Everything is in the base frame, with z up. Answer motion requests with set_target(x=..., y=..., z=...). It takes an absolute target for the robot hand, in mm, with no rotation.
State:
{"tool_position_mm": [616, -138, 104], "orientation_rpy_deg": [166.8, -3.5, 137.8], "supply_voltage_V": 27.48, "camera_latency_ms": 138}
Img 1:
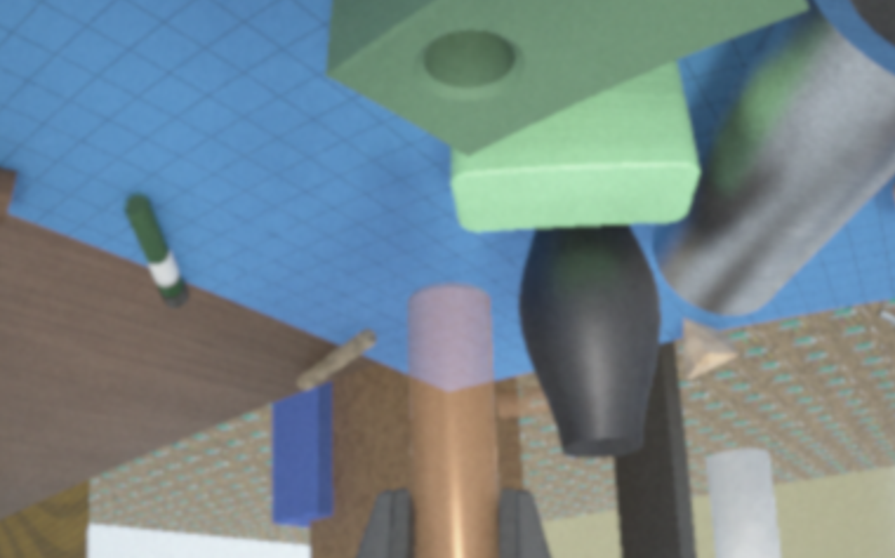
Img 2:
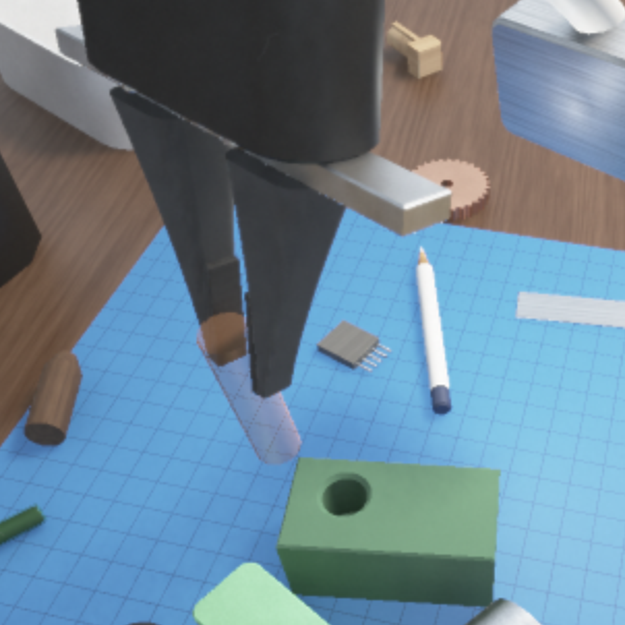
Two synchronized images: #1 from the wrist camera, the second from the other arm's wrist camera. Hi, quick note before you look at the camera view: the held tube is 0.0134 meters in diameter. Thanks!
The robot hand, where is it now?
[616, -138, 104]

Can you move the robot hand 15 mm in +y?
set_target(x=616, y=-123, z=104)

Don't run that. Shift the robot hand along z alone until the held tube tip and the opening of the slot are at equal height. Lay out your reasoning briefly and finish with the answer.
Now at [616, -138, 104]
Move by [0, 0, -36]
x: 616 + 0 = 616
y: -138 + 0 = -138
z: 104 - 36 = 68
Answer: set_target(x=616, y=-138, z=68)
